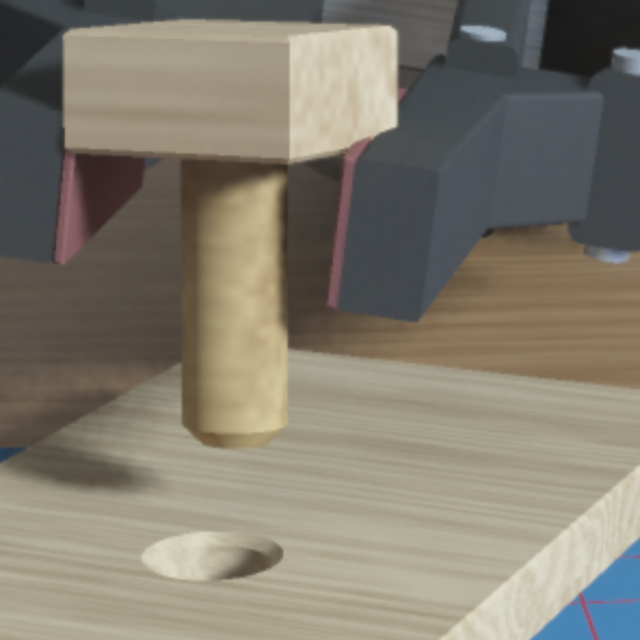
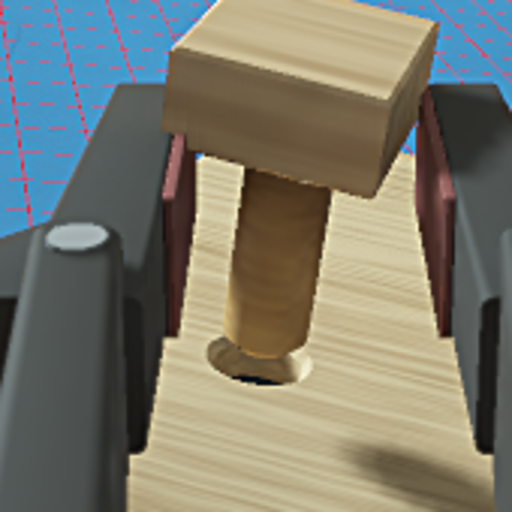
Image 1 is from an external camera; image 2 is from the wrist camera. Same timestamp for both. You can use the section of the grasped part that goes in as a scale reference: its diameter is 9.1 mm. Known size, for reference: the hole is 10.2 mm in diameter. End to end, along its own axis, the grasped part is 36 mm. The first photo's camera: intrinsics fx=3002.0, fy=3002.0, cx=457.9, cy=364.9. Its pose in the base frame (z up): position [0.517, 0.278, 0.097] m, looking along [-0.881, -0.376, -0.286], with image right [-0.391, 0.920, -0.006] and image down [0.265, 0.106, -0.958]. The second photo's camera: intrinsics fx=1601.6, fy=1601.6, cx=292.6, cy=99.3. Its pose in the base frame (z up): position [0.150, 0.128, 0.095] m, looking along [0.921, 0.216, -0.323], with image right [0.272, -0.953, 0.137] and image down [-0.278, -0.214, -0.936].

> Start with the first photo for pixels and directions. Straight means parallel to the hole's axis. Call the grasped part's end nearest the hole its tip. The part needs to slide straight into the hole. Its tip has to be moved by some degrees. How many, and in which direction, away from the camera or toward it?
7 degrees, away from the camera.
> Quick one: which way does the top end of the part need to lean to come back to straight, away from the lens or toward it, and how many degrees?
Toward the lens, 7°
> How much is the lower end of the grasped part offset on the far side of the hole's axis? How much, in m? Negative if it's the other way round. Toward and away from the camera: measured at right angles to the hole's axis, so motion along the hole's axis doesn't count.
0.0092
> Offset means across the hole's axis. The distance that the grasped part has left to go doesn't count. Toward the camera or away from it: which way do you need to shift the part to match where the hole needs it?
Toward
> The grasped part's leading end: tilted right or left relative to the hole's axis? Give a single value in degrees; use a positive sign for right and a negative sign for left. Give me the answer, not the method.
-1
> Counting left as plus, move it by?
2.2 mm
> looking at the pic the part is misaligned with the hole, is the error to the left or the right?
to the right
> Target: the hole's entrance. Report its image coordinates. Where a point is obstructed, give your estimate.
(212, 555)
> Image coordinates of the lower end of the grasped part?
(234, 442)
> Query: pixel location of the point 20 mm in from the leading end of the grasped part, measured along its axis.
(234, 213)
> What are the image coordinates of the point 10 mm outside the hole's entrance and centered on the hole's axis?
(209, 443)
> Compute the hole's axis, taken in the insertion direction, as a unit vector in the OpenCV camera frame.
[0.01, 0.96, 0.29]
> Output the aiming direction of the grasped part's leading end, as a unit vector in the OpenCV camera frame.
[-0.01, 0.99, 0.16]
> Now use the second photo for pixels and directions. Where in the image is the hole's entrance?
(258, 358)
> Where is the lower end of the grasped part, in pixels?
(263, 342)
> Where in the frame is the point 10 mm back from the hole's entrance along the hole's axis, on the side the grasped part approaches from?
(270, 278)
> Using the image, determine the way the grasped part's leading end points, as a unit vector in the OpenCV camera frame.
[-0.14, 0.89, 0.44]
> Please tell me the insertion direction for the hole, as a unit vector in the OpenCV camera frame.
[-0.14, 0.94, 0.32]
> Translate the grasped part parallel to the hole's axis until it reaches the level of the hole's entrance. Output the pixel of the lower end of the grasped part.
(254, 400)
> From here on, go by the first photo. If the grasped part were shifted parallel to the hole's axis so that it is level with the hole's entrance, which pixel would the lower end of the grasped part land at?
(237, 518)
